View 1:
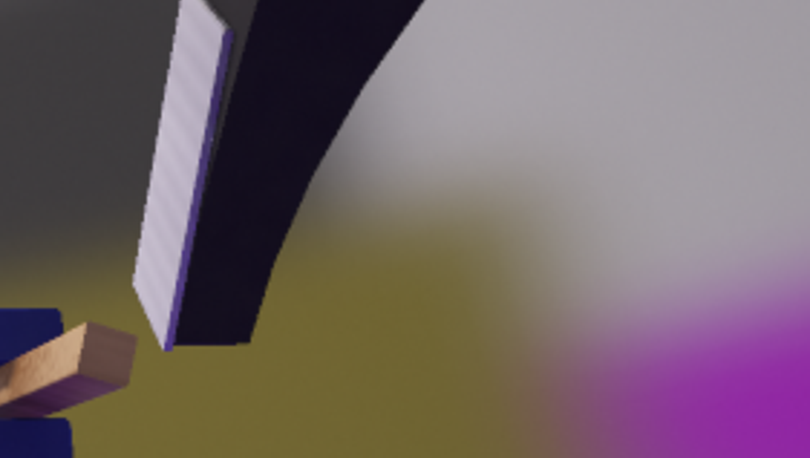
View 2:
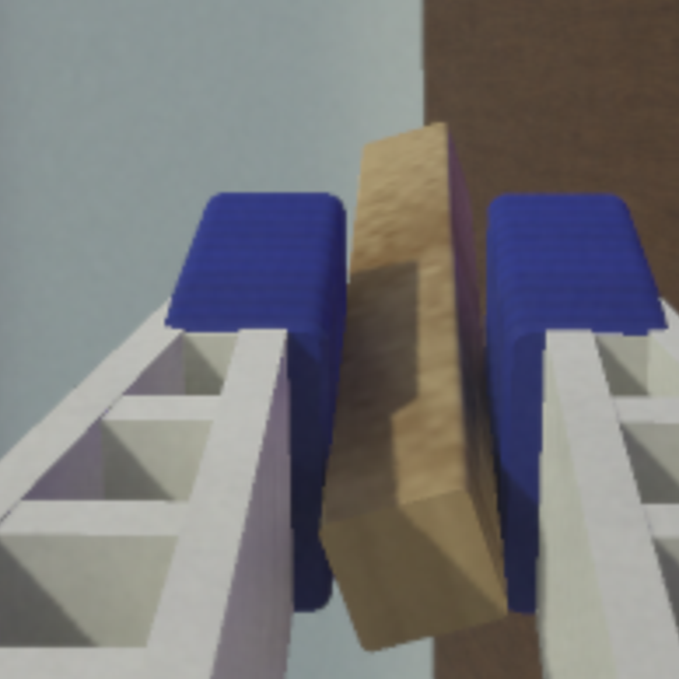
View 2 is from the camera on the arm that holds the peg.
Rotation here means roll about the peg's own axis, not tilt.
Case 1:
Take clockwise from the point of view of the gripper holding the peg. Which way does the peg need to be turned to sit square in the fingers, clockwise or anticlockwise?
Clockwise
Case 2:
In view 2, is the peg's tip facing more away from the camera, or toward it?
Away
